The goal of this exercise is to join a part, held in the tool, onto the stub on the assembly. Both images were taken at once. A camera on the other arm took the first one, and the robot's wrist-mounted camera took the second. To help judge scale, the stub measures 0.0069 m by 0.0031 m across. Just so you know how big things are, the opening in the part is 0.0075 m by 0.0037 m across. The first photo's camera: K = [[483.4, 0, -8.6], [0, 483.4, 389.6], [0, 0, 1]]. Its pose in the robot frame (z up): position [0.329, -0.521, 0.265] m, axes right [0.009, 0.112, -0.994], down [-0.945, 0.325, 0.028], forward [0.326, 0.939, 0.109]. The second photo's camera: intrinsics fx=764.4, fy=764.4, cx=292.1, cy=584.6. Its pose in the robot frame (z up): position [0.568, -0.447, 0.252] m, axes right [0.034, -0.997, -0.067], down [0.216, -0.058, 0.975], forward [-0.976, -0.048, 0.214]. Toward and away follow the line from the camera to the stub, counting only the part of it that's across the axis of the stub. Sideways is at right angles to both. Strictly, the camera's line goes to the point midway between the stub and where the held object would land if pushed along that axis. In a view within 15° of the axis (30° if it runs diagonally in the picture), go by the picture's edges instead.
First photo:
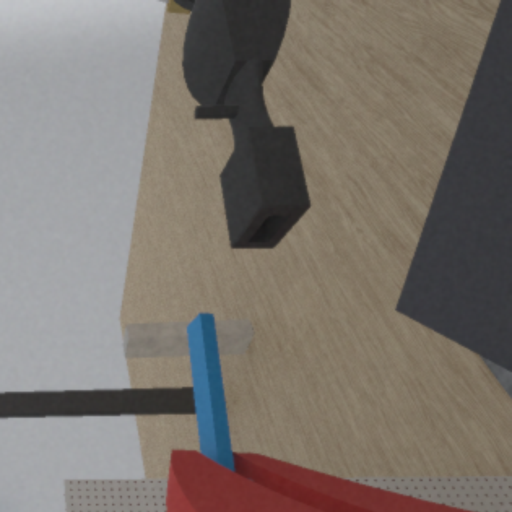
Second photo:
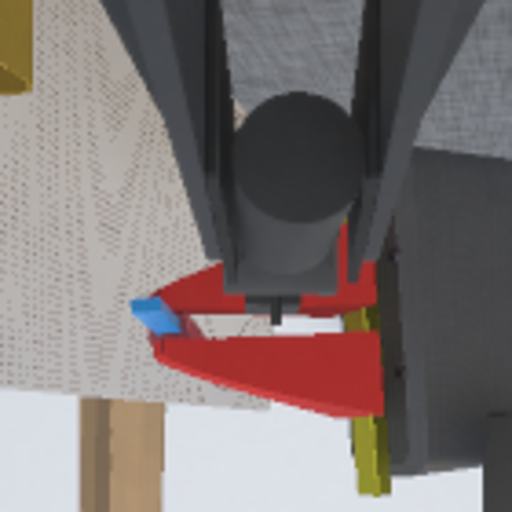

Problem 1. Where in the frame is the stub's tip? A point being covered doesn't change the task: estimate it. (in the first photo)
(199, 320)
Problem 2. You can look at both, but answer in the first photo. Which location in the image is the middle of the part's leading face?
(268, 229)
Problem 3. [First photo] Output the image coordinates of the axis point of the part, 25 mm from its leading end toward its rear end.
(247, 116)
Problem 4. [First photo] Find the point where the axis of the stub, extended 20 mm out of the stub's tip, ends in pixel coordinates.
(190, 246)
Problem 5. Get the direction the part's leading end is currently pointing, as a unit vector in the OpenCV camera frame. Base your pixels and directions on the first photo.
[-0.01, 0.95, -0.30]
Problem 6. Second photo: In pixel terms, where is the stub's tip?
(145, 305)
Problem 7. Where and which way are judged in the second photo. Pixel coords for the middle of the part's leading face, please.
(271, 296)
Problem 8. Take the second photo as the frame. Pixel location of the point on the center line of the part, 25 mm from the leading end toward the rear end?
(275, 276)
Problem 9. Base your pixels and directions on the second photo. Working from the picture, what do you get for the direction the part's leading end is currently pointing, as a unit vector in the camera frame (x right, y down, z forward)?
[-0.06, -0.21, 0.98]
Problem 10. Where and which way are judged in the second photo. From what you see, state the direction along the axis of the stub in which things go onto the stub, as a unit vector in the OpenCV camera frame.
[-0.02, -0.19, 0.98]
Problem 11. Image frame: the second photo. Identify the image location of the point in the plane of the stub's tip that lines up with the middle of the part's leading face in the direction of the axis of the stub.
(271, 298)
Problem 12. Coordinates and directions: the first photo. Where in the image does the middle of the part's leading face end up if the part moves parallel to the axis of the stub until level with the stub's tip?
(270, 239)
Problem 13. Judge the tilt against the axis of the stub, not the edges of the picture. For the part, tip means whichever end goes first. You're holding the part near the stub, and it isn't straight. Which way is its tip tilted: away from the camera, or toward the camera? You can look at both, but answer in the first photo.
away
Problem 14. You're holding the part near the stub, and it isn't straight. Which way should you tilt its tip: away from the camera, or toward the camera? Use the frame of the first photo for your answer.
toward
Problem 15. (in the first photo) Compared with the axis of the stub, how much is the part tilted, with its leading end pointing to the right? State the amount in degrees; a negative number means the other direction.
0
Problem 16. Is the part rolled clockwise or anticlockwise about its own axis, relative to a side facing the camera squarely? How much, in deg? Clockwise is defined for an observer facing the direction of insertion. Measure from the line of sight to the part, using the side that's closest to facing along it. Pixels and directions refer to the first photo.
anticlockwise, 31°
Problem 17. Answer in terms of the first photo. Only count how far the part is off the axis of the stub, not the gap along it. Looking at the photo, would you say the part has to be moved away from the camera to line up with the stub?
Yes
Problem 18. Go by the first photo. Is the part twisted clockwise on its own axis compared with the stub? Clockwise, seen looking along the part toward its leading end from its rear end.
yes
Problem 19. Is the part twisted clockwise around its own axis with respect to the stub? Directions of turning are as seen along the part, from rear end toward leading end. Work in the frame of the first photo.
yes
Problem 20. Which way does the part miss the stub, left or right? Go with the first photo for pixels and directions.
right
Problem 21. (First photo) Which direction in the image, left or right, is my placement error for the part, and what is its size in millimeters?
Right, 14.2 mm
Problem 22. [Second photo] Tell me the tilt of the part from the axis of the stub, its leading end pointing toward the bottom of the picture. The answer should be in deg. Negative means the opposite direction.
-1
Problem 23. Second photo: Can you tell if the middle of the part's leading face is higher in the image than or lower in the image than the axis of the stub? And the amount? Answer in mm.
higher, 1.7 mm
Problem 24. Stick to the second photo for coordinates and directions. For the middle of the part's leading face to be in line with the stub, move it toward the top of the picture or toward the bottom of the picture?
down
